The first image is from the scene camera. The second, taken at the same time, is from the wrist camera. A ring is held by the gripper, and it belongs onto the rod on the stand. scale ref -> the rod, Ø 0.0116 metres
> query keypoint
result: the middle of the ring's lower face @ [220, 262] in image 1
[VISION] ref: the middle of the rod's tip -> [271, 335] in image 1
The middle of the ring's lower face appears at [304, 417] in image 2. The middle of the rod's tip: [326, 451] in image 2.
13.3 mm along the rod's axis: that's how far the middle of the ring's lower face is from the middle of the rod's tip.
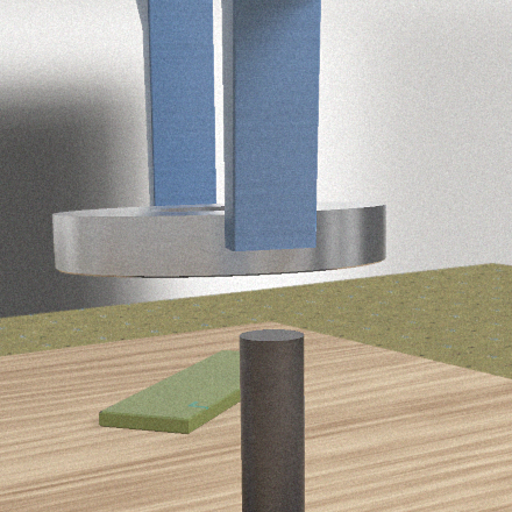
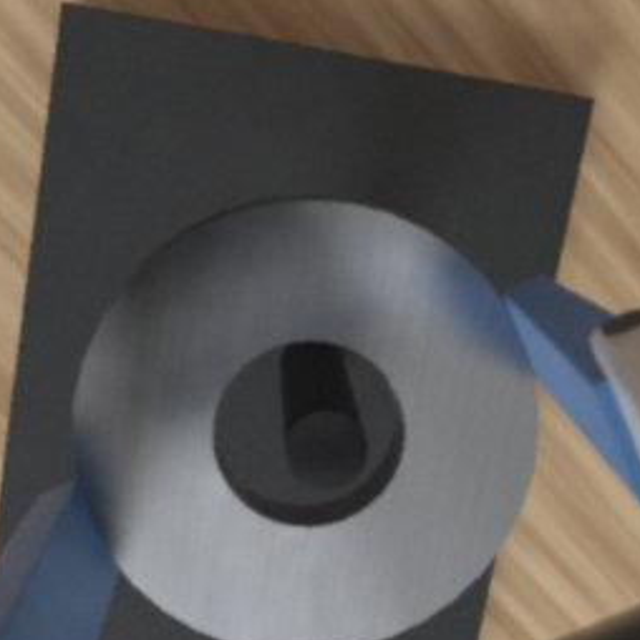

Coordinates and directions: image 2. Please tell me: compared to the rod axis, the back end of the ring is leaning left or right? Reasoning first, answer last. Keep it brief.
Leading end at [304, 417]
10 mm back along its center line: [310, 437]
If it were straight, that would be at [306, 438]
The difference has a component of 3.6 px right
At about 8.32 px/mm, that's 3.6 / 8.32 = 0.4 mm
Its back end leans asin(0.4 / 10) = 2° that way, so its leading end points left
So: Right
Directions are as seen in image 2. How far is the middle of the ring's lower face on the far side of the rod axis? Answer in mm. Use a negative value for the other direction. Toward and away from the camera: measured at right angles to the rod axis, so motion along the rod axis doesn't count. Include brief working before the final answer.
Image 2: leading end at [304, 417], rod at [326, 451]
Image 1: leading end at [220, 262], rod at [271, 335]
Let g be the gap along the axis, d the offset away from image 2's camera, and s the offset to the right in image 2
s ≈ -2.3 mm
In image 2 it looks -4.7 mm out along the axis: 0.28 g + 0.96 d + 0.02 s = -4.7
In image 1 it looks 12.6 mm out along the axis: 0.98 g + 0.18 s = 12.6
Solving: g = 13.3 mm, d = -8.7 mm
So: -8.7
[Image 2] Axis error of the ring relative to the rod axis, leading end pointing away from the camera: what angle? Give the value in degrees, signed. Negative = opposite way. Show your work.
If it were straight, the ring would be seen about 15° from end-on
It's seen about 14° from end-on
Its back end leans 15 - 14 = 1° closer to the camera, so its leading end points farther from the camera
So: 1
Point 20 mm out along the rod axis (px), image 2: [334, 495]
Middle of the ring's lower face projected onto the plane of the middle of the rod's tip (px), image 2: [301, 393]
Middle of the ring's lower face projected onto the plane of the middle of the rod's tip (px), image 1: [221, 338]
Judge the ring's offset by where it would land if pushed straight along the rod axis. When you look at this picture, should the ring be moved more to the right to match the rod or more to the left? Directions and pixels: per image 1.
right
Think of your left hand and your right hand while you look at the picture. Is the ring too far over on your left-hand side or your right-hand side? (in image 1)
It's too far over on the left-hand side.
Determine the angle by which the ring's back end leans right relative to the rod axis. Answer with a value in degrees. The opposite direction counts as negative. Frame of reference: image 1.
-1
